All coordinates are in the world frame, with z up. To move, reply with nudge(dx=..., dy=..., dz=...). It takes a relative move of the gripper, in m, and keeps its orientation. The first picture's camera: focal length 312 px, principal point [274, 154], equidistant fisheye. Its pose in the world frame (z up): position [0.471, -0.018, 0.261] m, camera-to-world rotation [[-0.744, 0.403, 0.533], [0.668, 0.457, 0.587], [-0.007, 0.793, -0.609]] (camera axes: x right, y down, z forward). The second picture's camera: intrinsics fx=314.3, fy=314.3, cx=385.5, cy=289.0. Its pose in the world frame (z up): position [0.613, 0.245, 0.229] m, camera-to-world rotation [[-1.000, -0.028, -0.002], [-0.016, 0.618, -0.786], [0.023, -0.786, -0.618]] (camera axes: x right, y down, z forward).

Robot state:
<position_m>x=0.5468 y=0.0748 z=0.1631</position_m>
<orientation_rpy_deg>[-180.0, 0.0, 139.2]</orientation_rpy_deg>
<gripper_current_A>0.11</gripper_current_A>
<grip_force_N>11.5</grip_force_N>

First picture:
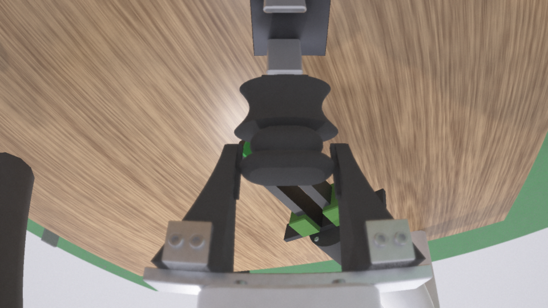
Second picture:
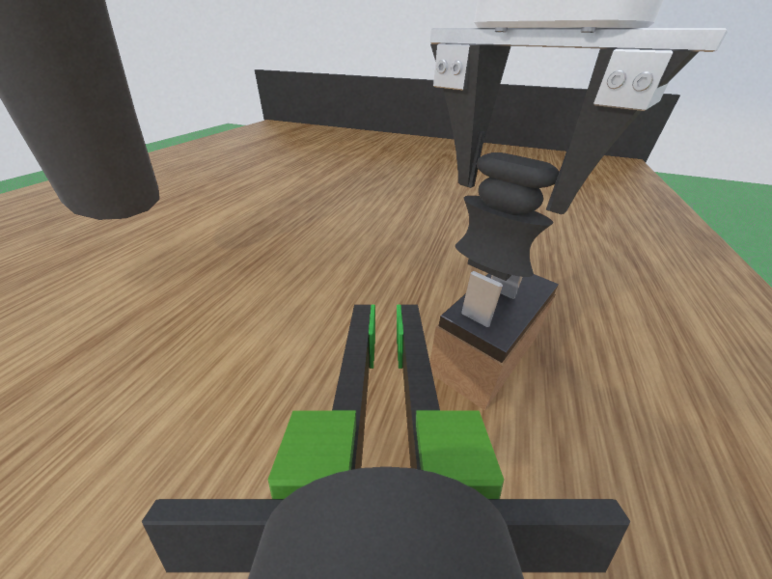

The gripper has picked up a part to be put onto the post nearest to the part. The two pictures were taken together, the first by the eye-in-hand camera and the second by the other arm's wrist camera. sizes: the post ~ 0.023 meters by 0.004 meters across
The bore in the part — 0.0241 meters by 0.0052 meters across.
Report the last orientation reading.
[-180.0, 0.0, 139.2]
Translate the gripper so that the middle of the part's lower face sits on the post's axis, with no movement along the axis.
nudge(dx=0.0000, dy=0.0000, dz=0.0000)
